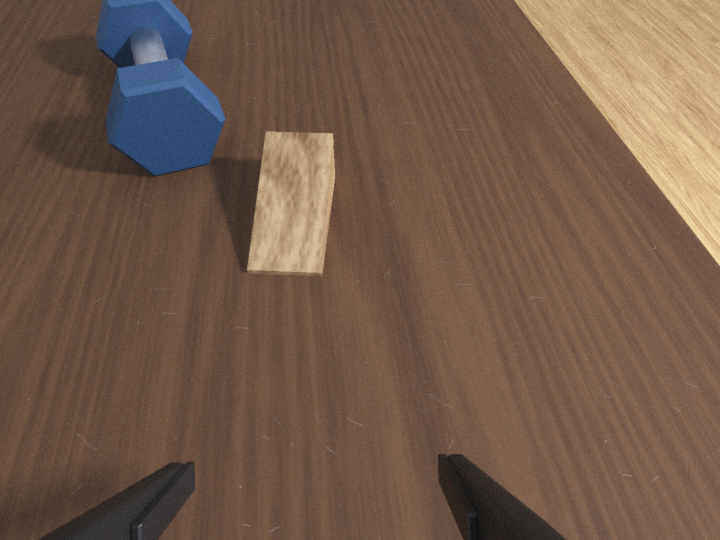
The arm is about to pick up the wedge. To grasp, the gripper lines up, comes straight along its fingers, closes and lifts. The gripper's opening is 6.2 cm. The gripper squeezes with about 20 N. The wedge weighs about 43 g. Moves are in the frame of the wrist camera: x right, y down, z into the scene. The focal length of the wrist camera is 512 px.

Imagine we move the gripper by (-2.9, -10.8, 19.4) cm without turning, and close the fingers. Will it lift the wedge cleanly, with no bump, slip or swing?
Yes
